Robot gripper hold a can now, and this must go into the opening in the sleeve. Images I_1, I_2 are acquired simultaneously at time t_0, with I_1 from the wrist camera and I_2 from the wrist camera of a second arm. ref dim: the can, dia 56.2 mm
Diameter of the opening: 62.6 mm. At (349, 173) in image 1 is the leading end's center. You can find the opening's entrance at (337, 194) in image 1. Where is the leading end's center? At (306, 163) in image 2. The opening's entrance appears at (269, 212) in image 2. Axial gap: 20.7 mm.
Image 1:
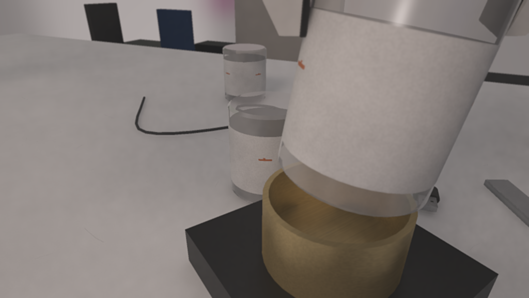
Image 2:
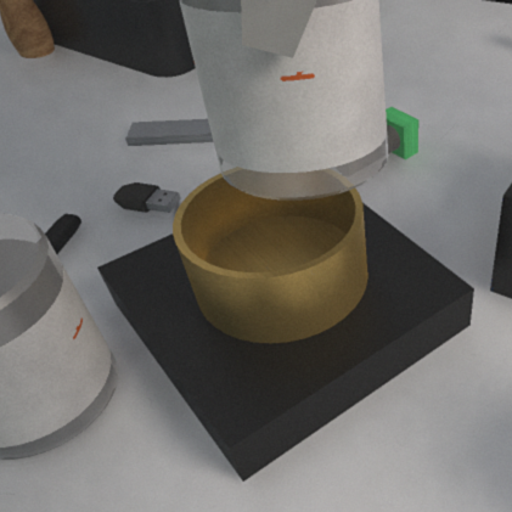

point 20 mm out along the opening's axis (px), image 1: (342, 155)
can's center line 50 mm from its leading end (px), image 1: (393, 38)
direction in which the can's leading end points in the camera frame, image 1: [-0.17, 0.89, 0.43]
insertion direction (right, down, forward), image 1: [-0.01, 0.89, 0.45]
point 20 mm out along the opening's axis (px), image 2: (260, 166)
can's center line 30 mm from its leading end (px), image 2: (293, 74)
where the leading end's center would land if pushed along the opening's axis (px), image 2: (313, 211)
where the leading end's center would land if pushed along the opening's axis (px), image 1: (342, 216)
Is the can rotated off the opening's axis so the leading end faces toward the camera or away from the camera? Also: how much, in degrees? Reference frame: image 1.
toward, 4 deg
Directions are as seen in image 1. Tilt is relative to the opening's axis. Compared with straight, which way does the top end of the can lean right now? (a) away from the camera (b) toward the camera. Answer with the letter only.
a
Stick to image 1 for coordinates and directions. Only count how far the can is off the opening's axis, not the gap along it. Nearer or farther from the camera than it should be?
nearer
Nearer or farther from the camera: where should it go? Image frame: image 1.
farther
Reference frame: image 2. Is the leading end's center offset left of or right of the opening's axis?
right
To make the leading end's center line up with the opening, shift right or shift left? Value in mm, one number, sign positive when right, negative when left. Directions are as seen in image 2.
-15.5
